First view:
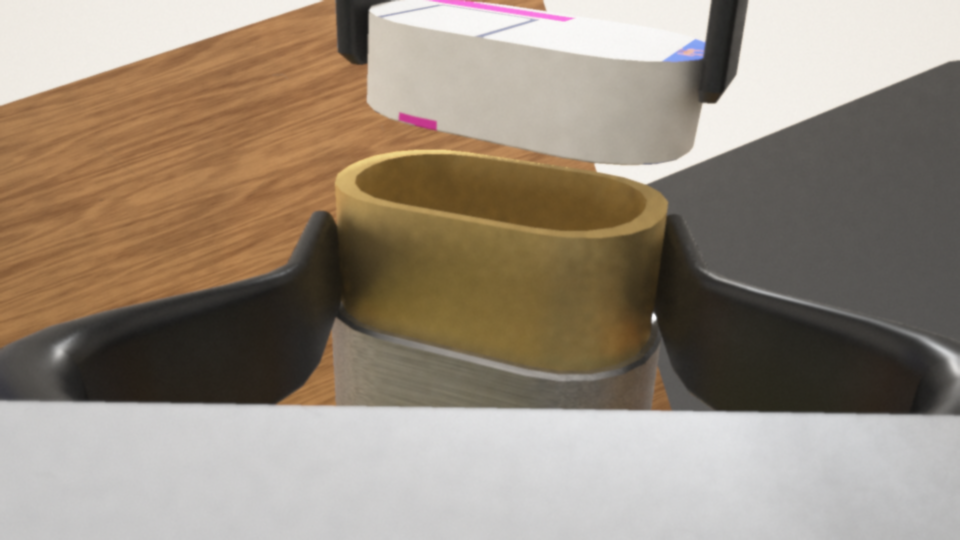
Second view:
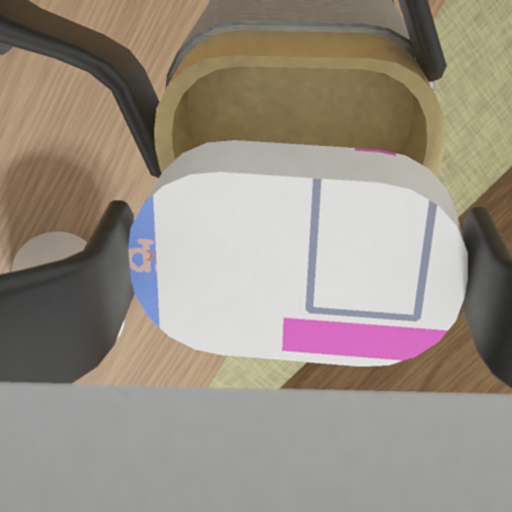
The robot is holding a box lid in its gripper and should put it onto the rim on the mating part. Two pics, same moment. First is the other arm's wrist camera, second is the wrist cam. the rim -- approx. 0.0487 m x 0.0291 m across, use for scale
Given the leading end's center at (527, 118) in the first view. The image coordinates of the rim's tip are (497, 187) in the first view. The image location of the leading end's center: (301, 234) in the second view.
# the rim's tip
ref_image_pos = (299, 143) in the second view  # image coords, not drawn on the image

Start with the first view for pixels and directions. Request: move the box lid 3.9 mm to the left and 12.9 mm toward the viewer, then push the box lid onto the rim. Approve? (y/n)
No. Swing the box lid's rear end 3° to the left, pivoting on its leading end. Then make that move, and guide it straight on.
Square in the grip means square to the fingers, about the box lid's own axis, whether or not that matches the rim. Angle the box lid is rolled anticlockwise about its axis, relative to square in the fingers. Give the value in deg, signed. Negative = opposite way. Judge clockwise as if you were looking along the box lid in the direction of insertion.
-2
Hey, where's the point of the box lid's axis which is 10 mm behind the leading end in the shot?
(534, 53)
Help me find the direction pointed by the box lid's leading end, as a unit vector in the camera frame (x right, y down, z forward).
[-0.09, 0.90, 0.44]
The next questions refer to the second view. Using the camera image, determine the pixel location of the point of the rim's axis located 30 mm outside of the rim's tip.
(297, 219)
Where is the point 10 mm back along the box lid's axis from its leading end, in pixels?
(296, 262)
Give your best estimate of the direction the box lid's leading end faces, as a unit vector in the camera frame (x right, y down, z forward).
[0.09, -0.47, 0.88]
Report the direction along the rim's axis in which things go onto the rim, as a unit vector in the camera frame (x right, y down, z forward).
[0.02, -0.47, 0.88]
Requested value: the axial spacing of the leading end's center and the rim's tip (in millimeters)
7.2 mm
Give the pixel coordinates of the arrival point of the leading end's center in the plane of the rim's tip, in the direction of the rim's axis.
(301, 216)
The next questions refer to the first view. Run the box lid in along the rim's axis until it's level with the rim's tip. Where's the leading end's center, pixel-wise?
(524, 163)
